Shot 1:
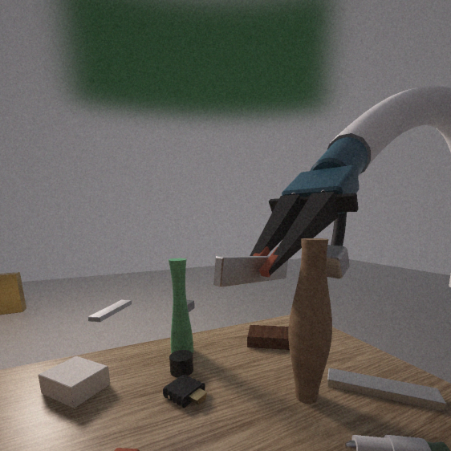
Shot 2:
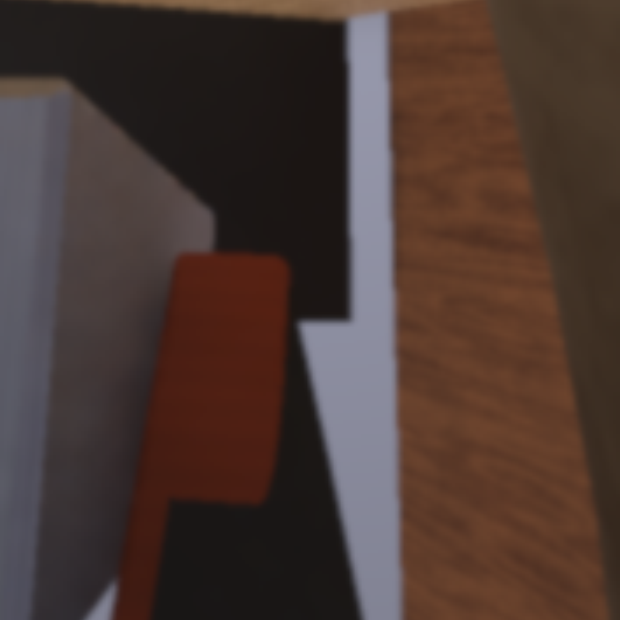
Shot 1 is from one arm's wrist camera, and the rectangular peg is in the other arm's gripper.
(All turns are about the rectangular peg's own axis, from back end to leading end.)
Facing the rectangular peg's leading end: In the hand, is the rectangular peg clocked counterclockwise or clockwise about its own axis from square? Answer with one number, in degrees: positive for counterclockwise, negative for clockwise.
-2

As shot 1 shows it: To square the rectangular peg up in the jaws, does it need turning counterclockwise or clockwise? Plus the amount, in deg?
counterclockwise, 2°

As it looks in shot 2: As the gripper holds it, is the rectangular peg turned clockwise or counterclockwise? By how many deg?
counterclockwise, 2°

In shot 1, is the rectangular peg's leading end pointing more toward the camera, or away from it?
toward

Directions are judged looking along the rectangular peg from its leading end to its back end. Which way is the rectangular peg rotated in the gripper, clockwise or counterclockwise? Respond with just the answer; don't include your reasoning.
clockwise
